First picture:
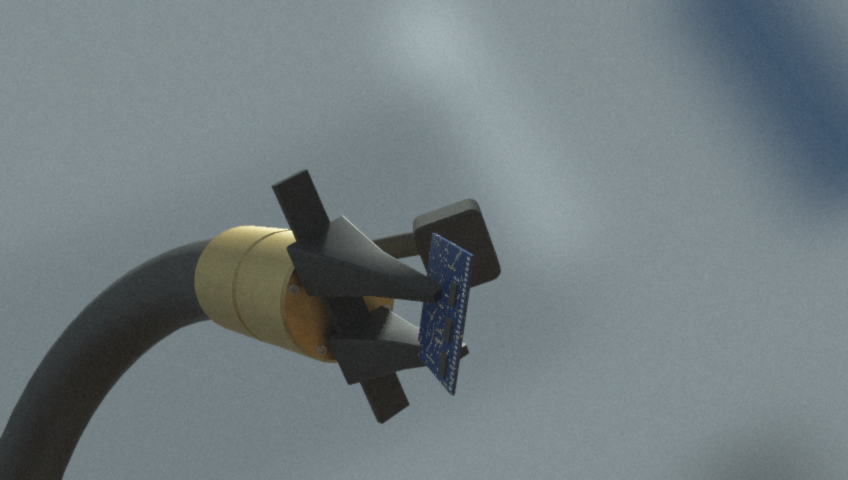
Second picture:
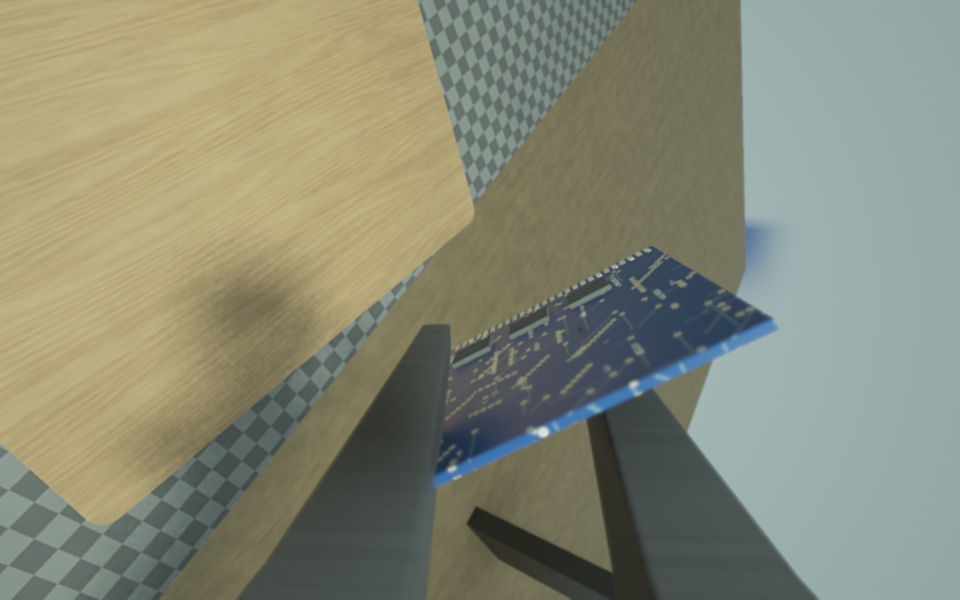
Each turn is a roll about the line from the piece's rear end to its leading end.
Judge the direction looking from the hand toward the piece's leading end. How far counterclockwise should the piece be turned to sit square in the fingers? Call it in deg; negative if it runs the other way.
-30
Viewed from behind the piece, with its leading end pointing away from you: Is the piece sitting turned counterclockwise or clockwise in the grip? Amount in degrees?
Counterclockwise, 30 deg
